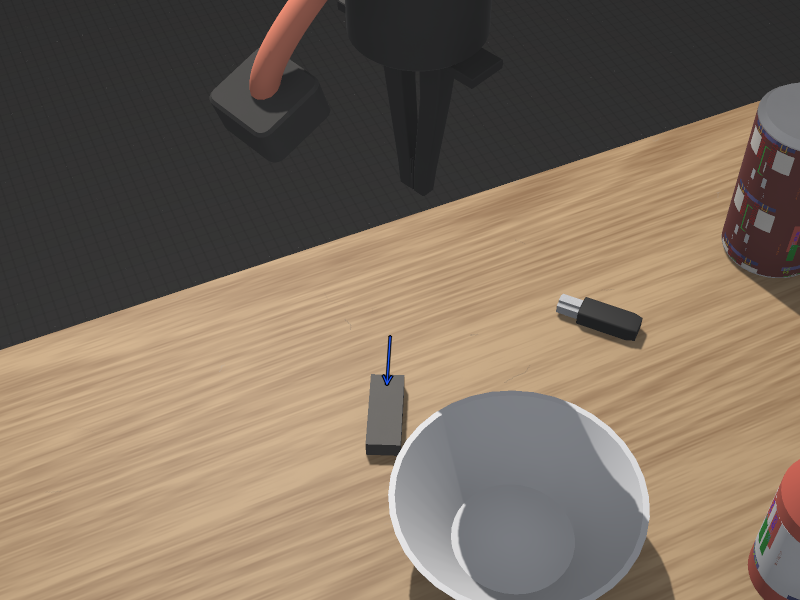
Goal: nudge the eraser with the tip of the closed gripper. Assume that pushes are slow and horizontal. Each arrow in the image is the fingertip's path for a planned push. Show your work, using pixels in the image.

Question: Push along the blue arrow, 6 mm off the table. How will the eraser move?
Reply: Center of mass: (385, 414)
Path: (390, 336) to (387, 384)
The line of the push goes through the center of mass.
That leaves almost no lever to turn it.
Answer: It slides along with almost no turn.
